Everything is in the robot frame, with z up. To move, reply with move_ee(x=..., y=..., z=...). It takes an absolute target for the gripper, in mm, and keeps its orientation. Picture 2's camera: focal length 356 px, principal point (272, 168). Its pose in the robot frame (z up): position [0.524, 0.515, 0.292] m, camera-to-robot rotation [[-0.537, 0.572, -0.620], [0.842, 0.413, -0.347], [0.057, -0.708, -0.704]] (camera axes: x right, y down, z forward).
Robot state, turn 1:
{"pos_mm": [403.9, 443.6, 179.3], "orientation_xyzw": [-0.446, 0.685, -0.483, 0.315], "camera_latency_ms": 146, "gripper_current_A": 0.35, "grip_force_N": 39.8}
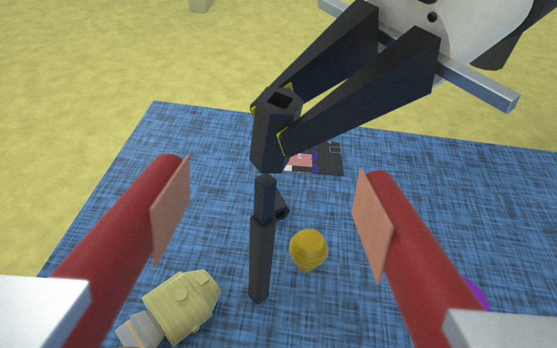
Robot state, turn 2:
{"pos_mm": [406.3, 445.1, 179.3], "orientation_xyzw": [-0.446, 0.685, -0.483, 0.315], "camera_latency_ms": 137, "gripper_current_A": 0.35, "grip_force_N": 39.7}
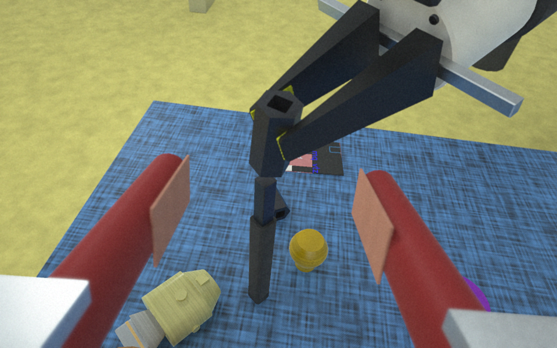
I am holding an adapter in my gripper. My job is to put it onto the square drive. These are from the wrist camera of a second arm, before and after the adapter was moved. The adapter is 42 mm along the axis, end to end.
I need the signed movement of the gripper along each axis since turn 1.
[2.4, 1.5, 0.0]
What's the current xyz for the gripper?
[406.3, 445.1, 179.3]
